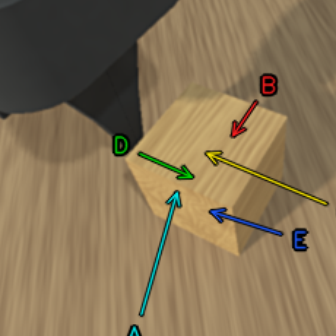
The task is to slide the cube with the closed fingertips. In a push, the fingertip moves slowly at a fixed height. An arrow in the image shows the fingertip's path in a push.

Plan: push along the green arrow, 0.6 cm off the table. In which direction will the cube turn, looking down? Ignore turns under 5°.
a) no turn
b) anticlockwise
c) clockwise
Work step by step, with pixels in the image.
The push goes from (139, 153) to (191, 177).
In the image, it goes mostly right.
The center of mass is at (215, 169). Projected to the push's height, it's at (219, 189).
The push's line passes through the center of mass.
Pushing right, through the center of mass, slides it with almost no turn.
Answer: a
